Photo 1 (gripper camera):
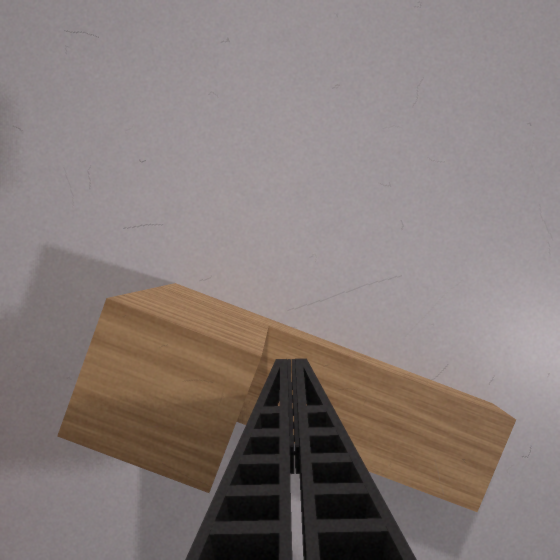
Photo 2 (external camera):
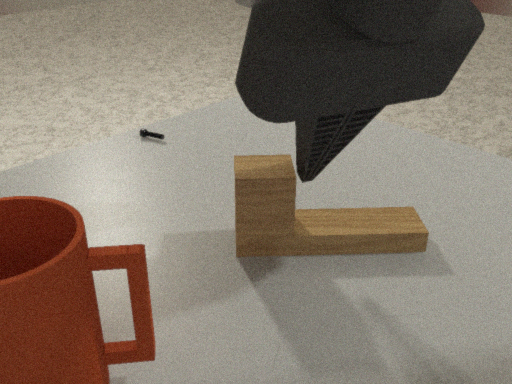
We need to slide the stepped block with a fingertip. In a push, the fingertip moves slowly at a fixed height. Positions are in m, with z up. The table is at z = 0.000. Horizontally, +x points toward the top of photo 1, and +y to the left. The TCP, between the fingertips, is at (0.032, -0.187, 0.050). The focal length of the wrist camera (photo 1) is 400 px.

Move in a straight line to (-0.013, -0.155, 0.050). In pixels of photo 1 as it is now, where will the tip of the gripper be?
(189, 511)

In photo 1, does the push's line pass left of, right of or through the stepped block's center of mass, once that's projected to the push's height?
Through it

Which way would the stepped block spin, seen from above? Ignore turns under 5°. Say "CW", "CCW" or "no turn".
no turn
